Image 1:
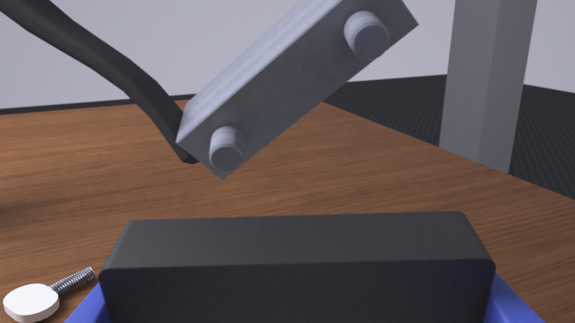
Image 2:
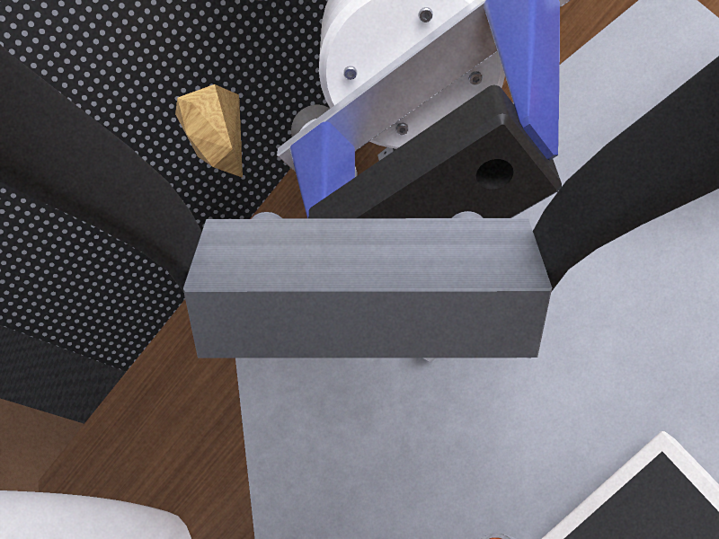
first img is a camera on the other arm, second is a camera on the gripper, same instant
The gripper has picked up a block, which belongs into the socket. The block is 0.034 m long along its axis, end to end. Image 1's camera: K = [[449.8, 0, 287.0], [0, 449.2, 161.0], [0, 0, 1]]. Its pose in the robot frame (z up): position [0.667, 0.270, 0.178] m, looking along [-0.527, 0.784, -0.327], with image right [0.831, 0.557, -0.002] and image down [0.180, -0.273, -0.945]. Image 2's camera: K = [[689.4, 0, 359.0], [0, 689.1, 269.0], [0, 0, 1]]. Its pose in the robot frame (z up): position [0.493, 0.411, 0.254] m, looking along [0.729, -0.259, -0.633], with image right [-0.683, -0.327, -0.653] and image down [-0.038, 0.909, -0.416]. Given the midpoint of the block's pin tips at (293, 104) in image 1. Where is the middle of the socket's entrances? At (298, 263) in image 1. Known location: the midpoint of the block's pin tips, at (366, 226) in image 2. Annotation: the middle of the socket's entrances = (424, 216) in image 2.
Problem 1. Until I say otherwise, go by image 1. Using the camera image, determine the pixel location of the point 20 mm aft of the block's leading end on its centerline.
(287, 72)
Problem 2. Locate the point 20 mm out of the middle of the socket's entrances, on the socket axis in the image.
(296, 210)
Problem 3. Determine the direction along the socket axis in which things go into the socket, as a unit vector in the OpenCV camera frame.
[0.00, 0.47, -0.88]
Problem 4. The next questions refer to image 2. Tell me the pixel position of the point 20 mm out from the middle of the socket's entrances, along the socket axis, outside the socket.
(430, 266)
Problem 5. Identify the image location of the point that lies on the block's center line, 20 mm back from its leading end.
(367, 280)
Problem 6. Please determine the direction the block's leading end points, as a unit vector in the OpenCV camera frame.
[0.01, -0.61, 0.79]
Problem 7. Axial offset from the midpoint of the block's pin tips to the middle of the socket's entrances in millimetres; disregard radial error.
27.0 mm
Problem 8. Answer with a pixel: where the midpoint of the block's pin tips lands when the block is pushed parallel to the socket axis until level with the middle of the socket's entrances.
(365, 158)
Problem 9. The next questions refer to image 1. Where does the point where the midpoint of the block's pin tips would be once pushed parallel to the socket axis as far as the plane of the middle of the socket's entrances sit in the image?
(296, 156)
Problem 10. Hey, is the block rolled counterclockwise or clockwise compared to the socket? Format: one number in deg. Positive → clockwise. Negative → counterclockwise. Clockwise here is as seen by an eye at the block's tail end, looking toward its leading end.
39
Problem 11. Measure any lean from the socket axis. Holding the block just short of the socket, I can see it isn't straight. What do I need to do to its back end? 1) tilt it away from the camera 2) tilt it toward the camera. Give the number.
1
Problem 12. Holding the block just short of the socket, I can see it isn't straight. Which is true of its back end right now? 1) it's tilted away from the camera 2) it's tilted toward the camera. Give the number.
2
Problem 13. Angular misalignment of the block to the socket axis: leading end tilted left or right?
right
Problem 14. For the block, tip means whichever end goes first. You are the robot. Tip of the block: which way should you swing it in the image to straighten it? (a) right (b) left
b
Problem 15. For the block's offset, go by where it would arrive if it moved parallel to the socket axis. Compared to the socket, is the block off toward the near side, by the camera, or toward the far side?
Toward the near side, 26.1 mm.
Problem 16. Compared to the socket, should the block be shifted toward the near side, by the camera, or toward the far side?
Toward the far side, 26.1 mm.
